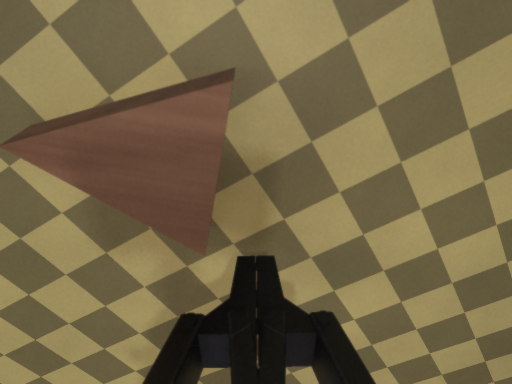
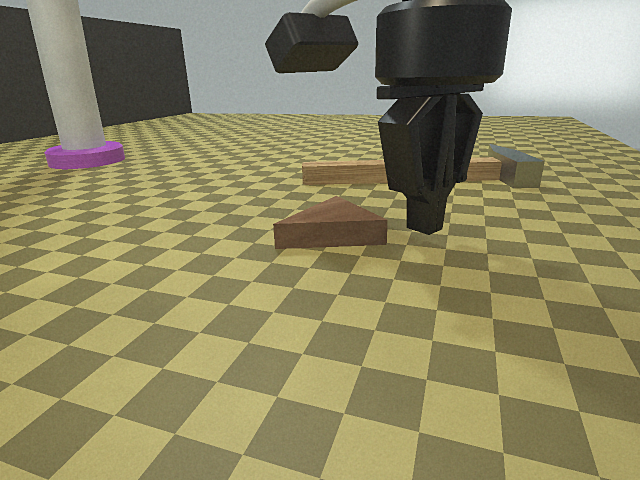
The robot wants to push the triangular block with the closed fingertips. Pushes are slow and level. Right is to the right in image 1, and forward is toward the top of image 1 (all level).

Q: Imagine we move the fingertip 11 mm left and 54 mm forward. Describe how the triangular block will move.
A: It slides, and turns counterclockwise by about 10° (seen from above).

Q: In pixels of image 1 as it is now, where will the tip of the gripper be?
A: (220, 147)

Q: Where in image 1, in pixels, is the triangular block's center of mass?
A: (154, 158)

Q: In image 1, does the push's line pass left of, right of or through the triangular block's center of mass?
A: Right of it
